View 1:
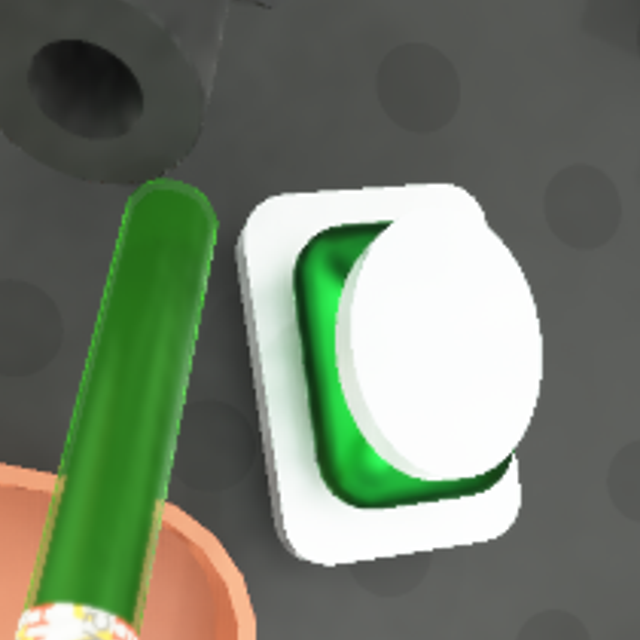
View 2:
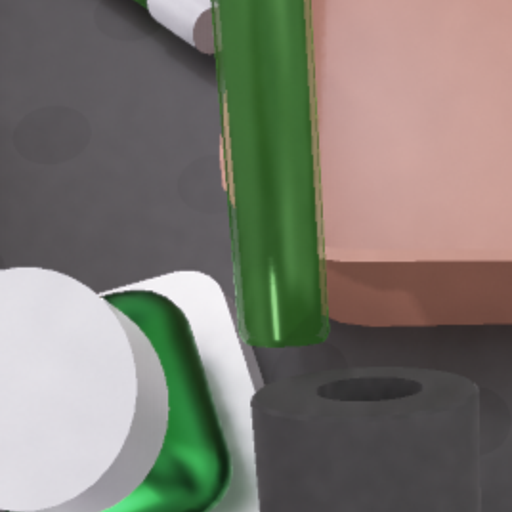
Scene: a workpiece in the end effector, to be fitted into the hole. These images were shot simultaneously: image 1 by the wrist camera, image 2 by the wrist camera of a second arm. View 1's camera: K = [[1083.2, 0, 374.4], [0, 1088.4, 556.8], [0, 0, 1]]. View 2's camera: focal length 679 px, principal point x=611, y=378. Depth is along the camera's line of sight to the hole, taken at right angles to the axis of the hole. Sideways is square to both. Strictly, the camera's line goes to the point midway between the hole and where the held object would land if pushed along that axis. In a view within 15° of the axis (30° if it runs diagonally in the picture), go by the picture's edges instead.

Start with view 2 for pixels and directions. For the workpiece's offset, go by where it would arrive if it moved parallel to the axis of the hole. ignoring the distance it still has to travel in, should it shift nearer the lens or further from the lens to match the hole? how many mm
nearer the lens, 11 mm

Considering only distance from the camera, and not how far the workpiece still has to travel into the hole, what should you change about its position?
Move it closer to the camera

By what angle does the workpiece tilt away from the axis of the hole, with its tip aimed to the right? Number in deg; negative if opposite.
0

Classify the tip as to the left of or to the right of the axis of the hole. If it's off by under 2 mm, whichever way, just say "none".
Left

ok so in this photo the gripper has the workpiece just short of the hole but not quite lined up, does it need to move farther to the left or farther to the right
farther to the right
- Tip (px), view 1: x=173, y=211
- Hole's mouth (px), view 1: x=86, y=91
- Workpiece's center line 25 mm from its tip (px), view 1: x=132, y=398
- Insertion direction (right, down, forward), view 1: [0.06, -0.86, 0.50]
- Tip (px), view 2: x=285, y=340
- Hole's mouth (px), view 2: x=370, y=388
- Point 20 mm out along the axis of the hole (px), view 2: x=362, y=200
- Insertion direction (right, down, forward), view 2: [-0.04, 0.97, 0.22]
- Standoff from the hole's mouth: 0.4 cm
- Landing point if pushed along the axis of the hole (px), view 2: x=288, y=372
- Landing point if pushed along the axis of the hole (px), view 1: x=179, y=187
